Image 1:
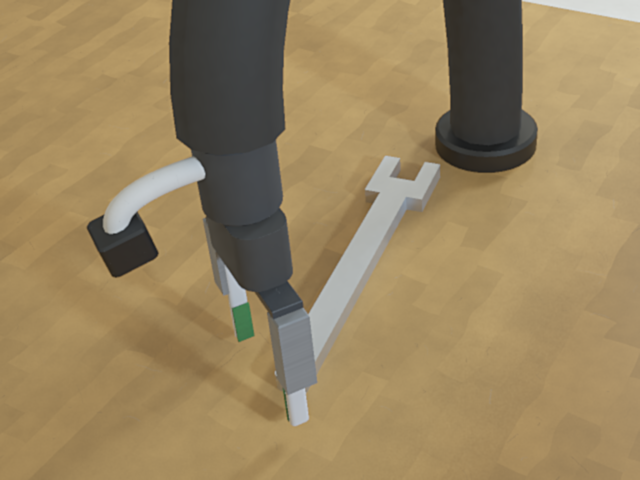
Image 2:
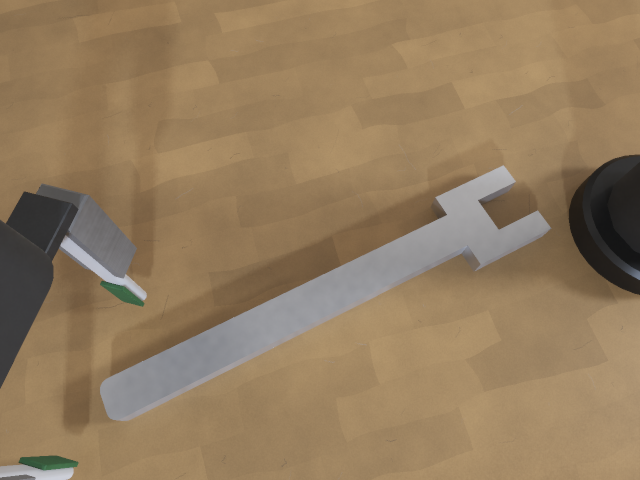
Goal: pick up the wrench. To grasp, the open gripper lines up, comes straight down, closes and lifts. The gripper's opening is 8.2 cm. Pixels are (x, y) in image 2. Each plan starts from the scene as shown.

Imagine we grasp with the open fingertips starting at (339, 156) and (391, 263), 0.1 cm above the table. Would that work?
No.

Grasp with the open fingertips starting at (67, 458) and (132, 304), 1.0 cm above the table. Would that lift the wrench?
No.

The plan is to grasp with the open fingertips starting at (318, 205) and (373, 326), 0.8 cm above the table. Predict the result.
It's held firmly, and lifts cleanly.

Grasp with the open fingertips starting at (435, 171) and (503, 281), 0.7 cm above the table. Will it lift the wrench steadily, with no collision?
No

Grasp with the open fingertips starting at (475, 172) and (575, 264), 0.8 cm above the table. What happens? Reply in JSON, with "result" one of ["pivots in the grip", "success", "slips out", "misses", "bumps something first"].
{"result": "pivots in the grip"}

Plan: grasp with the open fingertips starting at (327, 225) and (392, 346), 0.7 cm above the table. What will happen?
It's held firmly, and lifts cleanly.

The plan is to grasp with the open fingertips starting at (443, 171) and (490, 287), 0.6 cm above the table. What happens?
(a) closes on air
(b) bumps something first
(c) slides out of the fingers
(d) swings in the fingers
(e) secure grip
d
